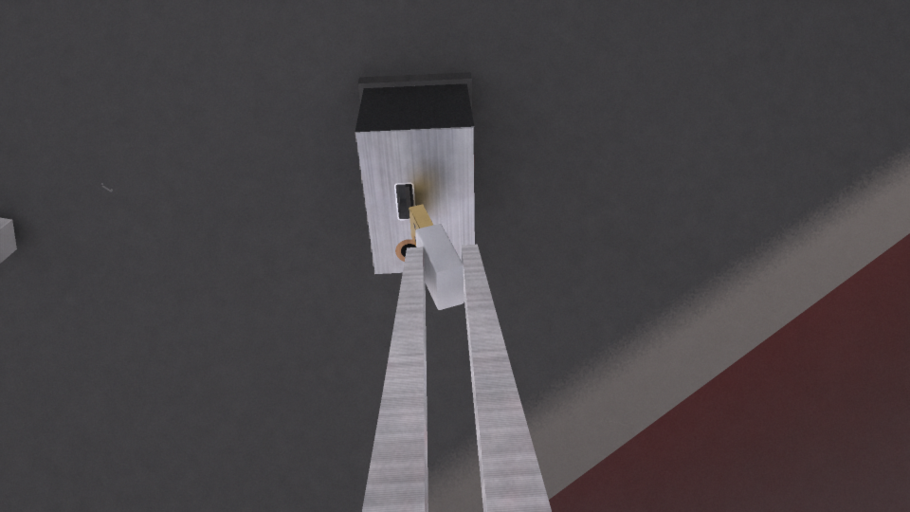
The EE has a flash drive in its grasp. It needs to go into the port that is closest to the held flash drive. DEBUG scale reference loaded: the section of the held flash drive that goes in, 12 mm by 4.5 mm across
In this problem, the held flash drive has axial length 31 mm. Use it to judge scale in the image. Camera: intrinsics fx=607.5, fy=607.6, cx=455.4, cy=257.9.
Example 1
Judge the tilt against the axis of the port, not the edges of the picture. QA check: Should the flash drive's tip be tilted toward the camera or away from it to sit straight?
The tip should be tilted 5.2° away from the camera.

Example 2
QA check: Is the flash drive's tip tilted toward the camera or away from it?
The tip is tilted 5.2° toward the camera.

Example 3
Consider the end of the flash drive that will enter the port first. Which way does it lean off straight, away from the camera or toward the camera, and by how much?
Toward the camera, 5.2°

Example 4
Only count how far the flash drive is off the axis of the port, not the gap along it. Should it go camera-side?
Yes.

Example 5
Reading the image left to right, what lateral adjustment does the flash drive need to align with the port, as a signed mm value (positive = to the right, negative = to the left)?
-4 mm

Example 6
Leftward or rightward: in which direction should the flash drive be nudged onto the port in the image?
Leftward

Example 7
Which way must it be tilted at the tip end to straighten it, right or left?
right

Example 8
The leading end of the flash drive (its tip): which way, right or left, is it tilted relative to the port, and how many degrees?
Left, 17.6°

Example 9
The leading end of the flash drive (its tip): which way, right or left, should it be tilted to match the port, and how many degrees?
Right, 17.6°
